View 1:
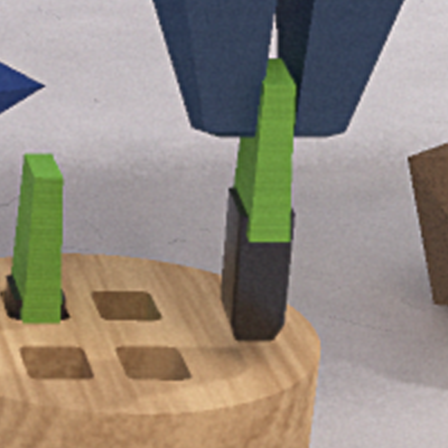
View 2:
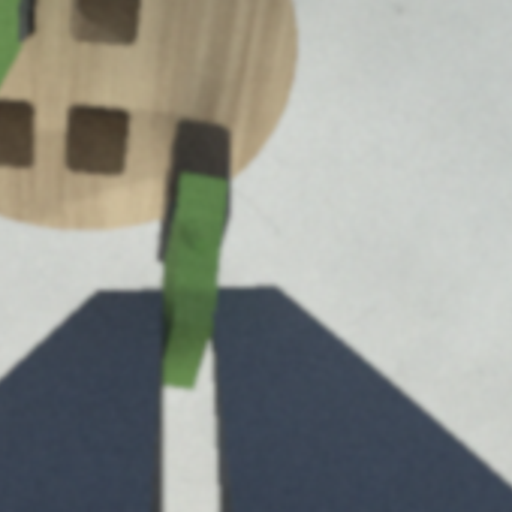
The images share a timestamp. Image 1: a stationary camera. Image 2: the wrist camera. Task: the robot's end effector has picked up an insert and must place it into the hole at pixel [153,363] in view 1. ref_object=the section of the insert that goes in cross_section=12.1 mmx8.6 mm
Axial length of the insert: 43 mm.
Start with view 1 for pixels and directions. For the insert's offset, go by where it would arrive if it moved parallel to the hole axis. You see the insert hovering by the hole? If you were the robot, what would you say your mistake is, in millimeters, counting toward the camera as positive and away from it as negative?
-8.0 mm

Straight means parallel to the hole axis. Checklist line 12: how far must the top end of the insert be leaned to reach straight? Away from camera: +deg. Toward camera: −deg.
4°

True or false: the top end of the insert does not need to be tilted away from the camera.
False

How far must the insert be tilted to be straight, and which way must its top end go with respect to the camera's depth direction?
4 degrees, top end away from the camera

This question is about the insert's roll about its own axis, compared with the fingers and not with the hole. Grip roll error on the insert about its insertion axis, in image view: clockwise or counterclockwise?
clockwise

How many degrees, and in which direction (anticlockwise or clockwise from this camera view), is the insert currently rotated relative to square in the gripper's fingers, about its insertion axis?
11°, clockwise

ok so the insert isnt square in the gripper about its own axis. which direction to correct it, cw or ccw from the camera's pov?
ccw

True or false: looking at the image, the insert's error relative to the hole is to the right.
True

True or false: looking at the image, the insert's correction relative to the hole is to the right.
False
